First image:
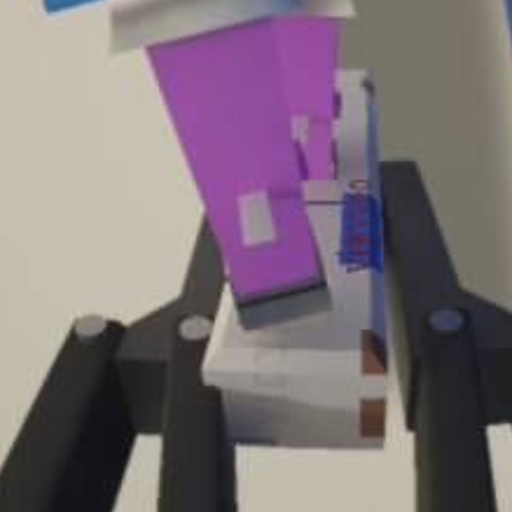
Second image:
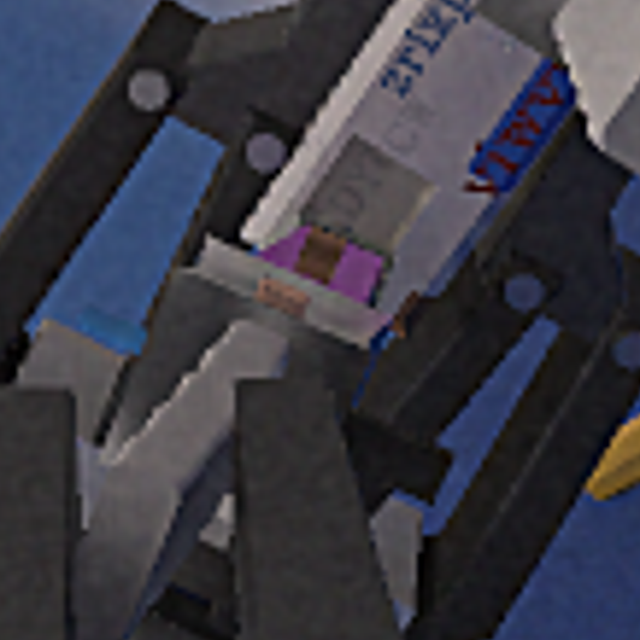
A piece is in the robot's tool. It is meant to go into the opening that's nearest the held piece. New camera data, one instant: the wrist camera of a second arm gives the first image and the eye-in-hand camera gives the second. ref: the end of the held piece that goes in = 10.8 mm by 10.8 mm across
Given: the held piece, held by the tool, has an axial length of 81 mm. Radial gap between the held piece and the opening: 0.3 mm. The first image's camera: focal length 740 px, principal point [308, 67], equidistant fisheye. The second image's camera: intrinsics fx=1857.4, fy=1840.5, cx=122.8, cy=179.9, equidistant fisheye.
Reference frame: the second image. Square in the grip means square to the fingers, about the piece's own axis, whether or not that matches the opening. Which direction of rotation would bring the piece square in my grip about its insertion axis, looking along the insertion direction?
Counterclockwise
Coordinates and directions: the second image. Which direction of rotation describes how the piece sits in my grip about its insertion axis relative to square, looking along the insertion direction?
Clockwise
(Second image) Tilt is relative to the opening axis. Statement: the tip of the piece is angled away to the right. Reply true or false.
true
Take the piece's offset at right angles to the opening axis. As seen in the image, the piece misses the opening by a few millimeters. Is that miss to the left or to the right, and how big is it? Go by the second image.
To the left, 2.9 mm
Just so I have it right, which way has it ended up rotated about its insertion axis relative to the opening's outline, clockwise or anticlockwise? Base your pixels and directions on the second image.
Anticlockwise
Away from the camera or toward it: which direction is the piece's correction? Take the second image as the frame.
Toward the camera.
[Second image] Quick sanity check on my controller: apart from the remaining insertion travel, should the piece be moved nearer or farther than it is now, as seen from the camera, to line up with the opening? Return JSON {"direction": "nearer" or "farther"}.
{"direction": "nearer"}
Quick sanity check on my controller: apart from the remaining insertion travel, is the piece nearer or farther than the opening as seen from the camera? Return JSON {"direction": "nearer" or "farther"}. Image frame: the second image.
{"direction": "farther"}
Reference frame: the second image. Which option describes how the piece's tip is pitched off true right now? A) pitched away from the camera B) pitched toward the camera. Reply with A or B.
A
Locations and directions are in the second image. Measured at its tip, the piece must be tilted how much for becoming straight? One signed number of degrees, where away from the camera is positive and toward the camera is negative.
-6°
